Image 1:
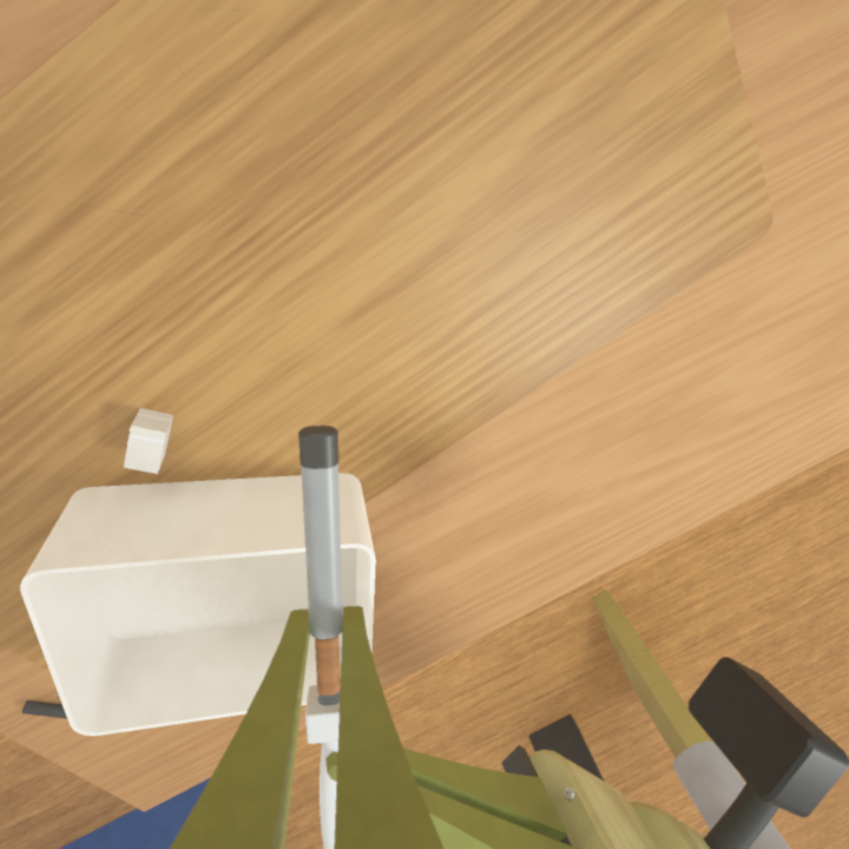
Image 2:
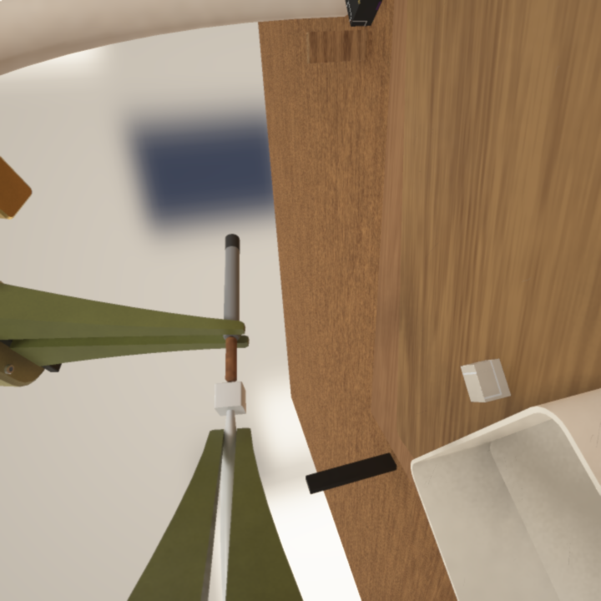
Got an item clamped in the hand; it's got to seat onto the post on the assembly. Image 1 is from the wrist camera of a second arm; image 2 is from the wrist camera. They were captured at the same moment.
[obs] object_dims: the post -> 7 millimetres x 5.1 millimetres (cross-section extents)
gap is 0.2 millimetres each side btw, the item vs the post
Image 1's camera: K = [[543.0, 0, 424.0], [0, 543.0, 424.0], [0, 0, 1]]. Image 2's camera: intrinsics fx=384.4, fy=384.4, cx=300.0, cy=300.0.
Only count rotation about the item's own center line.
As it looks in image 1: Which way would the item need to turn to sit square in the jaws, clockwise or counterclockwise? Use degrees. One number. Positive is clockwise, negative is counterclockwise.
-7
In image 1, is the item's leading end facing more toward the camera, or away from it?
toward
